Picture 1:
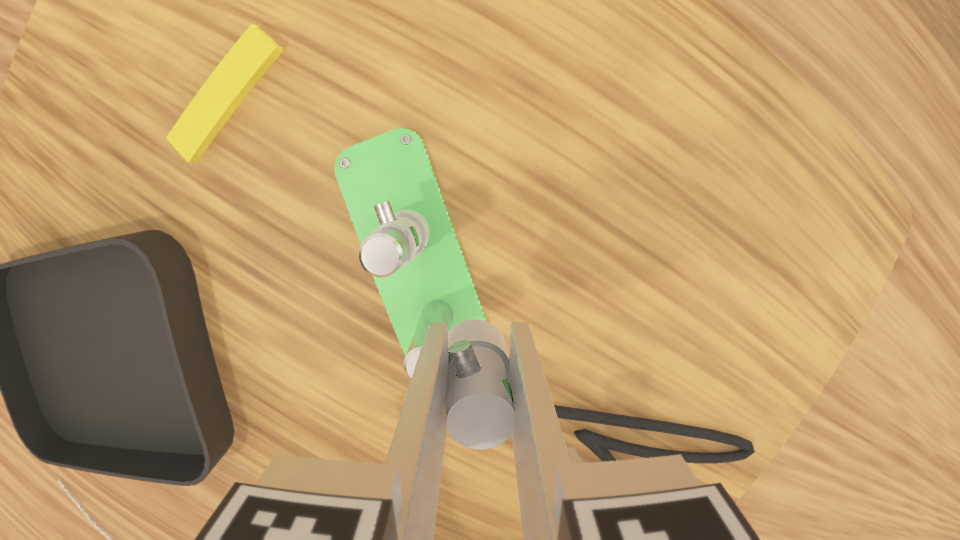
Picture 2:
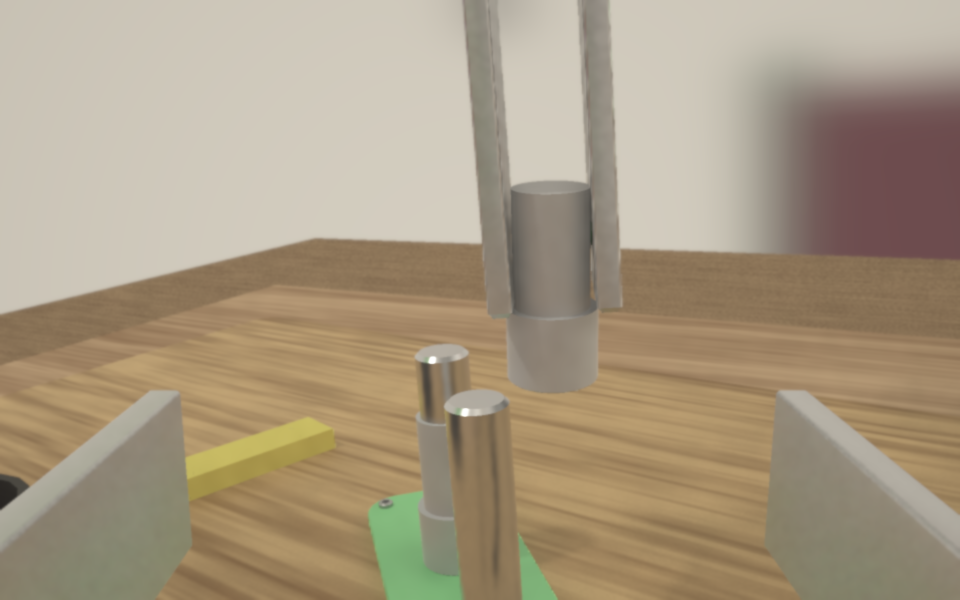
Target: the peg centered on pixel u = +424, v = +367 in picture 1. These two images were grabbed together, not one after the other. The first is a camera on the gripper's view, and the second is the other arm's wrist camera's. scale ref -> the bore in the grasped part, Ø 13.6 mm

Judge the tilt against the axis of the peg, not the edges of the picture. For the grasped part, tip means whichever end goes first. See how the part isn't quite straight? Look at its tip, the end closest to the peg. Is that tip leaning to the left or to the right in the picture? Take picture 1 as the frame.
Left

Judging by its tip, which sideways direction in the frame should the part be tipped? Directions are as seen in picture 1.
Right

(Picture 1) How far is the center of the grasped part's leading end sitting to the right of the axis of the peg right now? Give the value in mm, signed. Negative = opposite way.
+13.4

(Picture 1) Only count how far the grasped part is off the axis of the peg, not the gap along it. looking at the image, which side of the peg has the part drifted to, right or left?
right

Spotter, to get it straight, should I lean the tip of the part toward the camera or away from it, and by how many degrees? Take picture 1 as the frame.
Away from the camera, 4°

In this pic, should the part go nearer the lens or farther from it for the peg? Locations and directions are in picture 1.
Farther

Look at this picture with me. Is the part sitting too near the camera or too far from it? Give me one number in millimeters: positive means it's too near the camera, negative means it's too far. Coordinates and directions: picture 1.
+8.9 mm
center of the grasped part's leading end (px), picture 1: [474, 348]
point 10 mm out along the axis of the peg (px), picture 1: [420, 382]
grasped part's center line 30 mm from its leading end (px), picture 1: [479, 404]
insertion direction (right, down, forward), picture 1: [-0.01, -0.20, 0.98]
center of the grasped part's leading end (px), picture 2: [552, 375]
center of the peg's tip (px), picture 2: [476, 399]
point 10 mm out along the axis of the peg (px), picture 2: [472, 349]
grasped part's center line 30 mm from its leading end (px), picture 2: [550, 226]
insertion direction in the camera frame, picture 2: [0.07, 0.97, 0.23]
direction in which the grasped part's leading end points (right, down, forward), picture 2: [0.04, 0.95, 0.30]
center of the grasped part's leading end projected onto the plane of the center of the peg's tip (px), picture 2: [553, 384]
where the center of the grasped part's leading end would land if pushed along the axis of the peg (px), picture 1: [474, 345]

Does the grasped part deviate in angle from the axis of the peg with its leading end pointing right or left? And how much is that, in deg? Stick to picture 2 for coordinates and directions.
left, 2 degrees

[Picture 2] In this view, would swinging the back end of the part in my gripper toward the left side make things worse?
No
